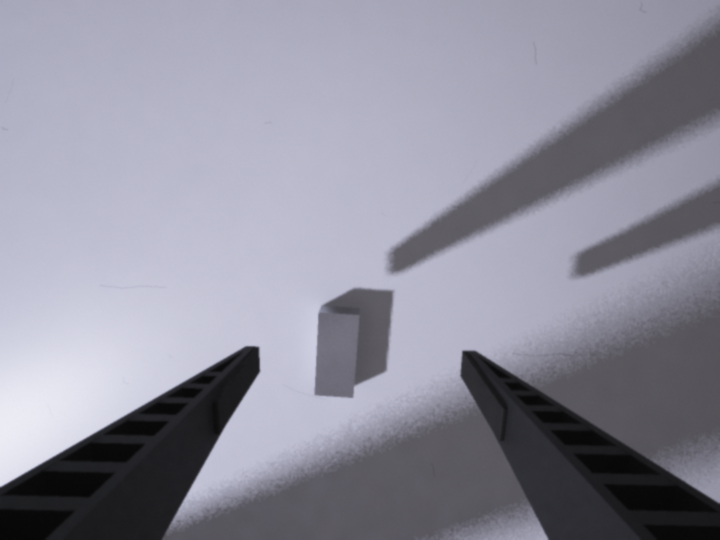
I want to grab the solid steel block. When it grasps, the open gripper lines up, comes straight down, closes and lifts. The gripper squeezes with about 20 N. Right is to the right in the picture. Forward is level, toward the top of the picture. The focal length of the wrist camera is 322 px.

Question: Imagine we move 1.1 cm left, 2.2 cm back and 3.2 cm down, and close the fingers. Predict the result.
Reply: It's held firmly, and lifts cleanly.

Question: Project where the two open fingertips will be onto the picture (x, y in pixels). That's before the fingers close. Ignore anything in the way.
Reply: [261, 370] and [419, 373]

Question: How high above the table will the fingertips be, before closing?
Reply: 0.7 cm

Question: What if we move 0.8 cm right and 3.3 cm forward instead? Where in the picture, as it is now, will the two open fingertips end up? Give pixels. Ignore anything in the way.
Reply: [274, 281] and [485, 285]

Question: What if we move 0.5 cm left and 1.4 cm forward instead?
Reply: [246, 328] and [450, 332]

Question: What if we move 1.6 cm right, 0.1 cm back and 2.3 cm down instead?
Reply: [308, 340] and [480, 343]

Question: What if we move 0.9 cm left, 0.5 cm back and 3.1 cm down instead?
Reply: [261, 340] and [424, 343]

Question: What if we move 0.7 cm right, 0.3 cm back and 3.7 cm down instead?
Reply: [295, 332] and [452, 336]
